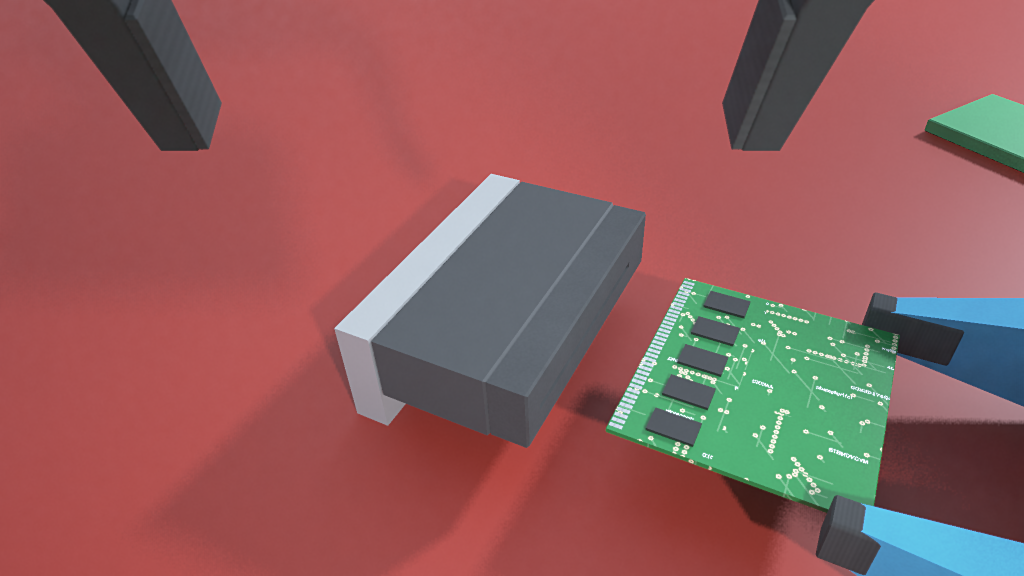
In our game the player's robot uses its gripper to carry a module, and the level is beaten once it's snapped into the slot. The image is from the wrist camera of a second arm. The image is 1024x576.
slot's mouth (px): (589, 327)
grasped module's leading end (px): (649, 346)
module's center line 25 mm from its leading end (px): (730, 371)
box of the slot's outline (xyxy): [541, 263, 628, 407]
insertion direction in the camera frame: [-0.89, -0.26, 0.38]
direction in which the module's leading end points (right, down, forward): [-0.89, -0.27, 0.38]
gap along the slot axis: 20 mm
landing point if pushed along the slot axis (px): (589, 328)
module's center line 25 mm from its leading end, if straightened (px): (730, 371)
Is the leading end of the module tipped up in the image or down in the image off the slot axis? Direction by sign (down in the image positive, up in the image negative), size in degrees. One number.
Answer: 0
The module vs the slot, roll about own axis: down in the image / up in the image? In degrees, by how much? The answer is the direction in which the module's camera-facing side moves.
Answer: 0°
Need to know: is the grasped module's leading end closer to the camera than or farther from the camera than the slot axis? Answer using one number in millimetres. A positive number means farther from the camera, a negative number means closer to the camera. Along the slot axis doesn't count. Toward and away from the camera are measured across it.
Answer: 0
